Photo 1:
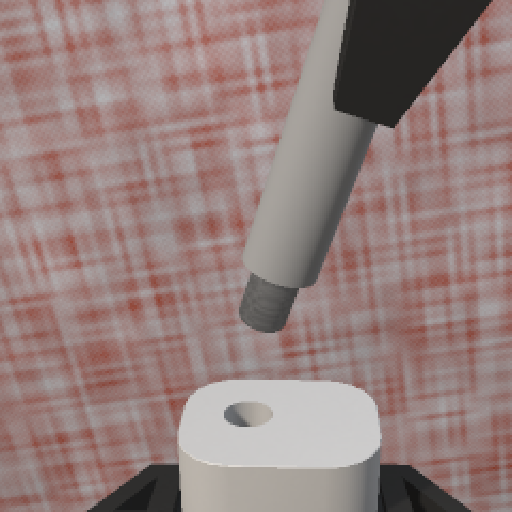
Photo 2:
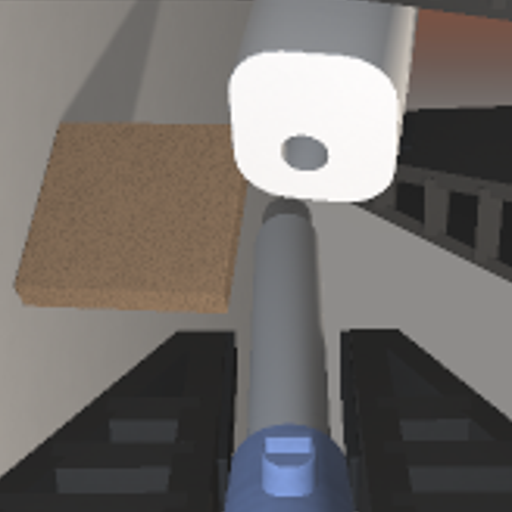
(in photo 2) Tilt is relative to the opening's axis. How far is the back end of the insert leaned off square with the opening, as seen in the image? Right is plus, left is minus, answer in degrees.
6°
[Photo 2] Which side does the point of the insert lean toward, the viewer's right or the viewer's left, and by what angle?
The viewer's left, 6°
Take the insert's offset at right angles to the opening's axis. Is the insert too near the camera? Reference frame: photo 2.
Yes
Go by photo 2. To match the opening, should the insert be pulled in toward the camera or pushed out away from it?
Pushed out
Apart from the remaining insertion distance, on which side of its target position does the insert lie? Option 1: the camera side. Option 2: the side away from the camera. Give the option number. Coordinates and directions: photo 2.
1
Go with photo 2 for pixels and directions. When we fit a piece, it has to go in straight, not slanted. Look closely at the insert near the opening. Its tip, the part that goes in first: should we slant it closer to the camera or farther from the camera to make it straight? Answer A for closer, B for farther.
A
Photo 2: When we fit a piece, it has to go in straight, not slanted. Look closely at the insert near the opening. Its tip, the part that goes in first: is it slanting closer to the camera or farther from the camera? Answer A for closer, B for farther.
B
